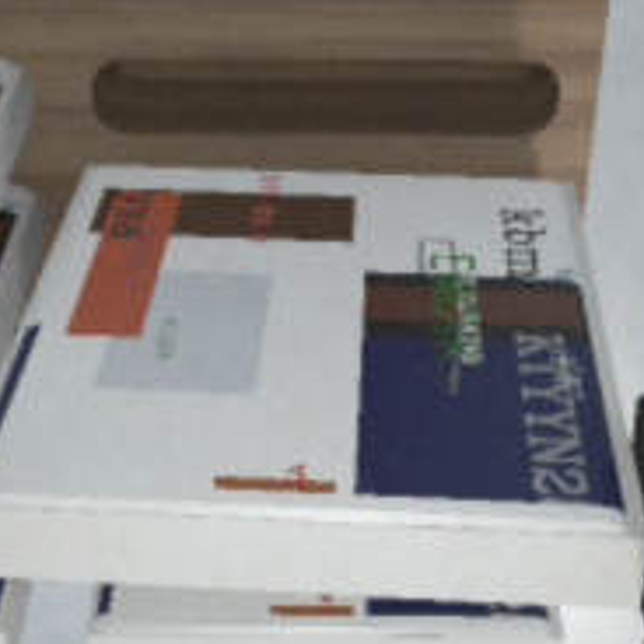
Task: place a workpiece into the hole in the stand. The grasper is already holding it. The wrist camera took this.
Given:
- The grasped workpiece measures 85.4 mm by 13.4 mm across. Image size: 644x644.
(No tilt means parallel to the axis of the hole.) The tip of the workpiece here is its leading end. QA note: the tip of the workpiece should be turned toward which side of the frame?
Left

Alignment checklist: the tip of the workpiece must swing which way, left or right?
left

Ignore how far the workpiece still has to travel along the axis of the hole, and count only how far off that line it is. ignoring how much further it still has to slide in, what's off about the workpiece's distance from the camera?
it's too far
